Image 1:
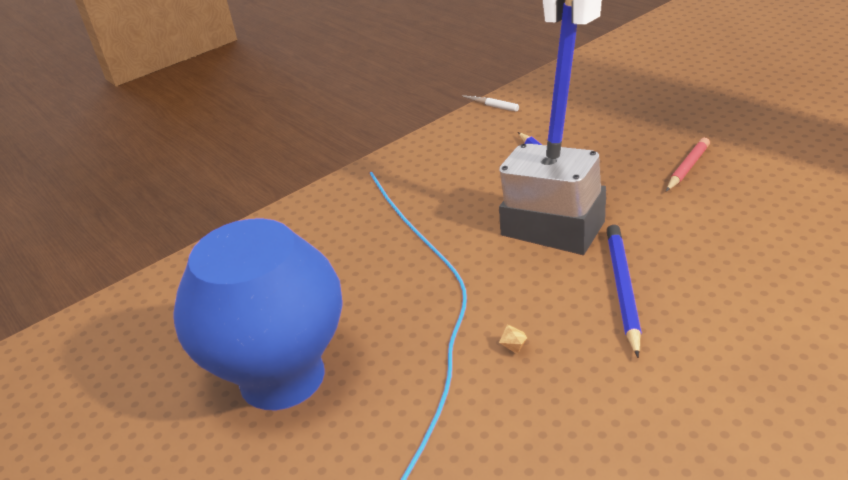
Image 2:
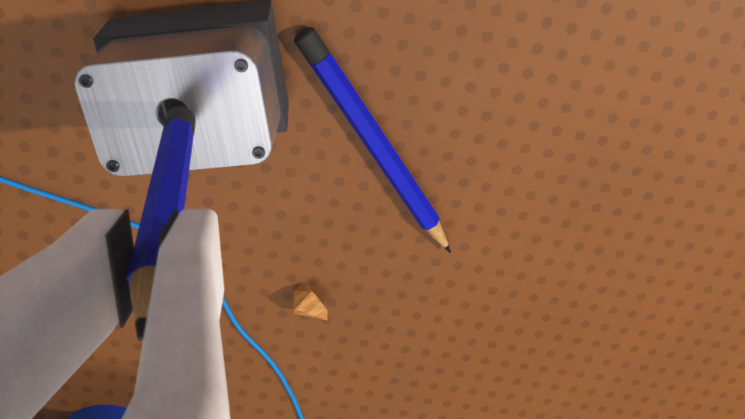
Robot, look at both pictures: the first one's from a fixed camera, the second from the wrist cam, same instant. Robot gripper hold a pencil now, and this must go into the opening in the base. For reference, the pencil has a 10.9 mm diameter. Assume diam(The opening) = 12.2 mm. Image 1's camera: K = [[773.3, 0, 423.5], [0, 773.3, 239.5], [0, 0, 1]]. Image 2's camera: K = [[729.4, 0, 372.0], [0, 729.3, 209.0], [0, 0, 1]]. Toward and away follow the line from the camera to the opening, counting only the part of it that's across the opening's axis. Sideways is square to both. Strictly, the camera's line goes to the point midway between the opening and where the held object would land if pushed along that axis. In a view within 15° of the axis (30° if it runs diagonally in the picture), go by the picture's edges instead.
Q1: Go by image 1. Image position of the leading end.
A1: (552, 156)
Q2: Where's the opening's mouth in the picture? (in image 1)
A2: (548, 160)
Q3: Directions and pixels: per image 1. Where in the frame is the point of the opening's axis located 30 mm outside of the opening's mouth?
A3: (545, 125)
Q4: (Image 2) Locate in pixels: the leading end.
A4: (180, 119)
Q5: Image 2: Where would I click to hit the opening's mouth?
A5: (173, 114)
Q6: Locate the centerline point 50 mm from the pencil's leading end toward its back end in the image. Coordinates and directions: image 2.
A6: (171, 170)
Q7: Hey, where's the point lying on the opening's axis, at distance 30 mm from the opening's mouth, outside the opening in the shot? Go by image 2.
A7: (152, 148)
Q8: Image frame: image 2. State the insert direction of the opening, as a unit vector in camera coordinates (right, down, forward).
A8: [0.00, -0.51, 0.86]
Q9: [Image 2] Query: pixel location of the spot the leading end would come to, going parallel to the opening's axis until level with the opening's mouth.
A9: (183, 114)
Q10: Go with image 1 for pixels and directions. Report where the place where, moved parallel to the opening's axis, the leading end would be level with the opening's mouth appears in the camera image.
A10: (553, 161)
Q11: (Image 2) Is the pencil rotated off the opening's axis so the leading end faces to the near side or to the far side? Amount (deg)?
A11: far side, 9°
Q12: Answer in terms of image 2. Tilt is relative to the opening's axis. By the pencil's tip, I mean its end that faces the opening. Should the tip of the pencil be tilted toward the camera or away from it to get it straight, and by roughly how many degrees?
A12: Toward the camera, 9°
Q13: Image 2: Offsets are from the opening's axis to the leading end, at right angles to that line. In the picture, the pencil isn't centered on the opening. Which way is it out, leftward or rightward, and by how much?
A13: Rightward, 3.2 mm
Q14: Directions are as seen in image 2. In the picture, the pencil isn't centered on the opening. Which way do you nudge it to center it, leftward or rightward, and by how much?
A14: Leftward, 3.2 mm
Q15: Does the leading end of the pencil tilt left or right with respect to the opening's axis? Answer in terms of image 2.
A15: left
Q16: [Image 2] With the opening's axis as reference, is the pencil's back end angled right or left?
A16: right
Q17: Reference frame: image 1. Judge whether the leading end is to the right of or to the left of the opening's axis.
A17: right
